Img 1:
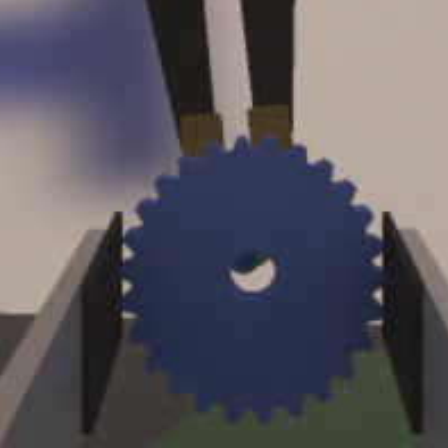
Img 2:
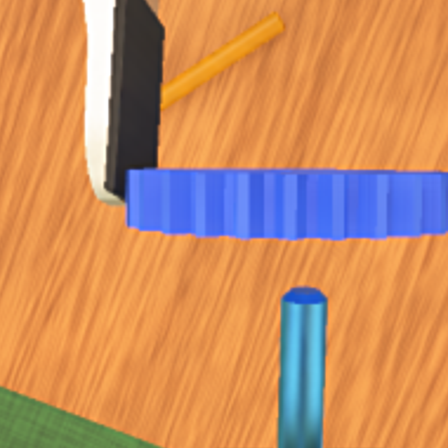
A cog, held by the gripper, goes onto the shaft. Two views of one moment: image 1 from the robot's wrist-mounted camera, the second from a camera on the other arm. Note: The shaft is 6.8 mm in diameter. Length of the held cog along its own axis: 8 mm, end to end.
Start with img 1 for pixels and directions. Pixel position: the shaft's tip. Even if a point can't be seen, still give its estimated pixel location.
[243, 256]
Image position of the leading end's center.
[252, 267]
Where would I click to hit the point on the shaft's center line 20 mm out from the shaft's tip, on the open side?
[238, 264]
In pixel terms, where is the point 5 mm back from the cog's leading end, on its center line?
[252, 273]
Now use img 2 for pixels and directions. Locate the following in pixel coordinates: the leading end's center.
[293, 224]
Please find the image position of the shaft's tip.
[304, 290]
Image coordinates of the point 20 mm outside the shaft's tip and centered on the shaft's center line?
[309, 151]
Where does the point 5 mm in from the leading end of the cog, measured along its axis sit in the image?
[293, 190]
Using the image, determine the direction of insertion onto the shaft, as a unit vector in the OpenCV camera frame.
[-0.03, 0.99, 0.16]
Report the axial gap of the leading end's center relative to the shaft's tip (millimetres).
9.2 mm
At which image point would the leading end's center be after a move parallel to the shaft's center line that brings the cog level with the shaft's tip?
[291, 287]
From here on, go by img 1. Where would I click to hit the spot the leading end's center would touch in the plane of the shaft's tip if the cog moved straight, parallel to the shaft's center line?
[254, 263]
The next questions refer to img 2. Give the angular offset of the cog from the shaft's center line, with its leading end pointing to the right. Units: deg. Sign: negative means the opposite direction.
1
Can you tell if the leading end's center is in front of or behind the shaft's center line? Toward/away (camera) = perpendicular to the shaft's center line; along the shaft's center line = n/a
Behind
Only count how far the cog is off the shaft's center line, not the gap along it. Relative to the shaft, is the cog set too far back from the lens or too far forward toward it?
Too far back from the lens, 1.5 mm.
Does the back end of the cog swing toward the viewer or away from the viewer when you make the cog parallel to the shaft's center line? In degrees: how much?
Toward, 6°
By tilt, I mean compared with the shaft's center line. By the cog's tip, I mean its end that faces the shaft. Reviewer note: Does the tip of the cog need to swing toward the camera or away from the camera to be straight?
The tip needs to swing 6° away from the camera.
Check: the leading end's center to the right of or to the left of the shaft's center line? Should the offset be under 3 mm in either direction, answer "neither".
neither
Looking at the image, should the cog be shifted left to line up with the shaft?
No
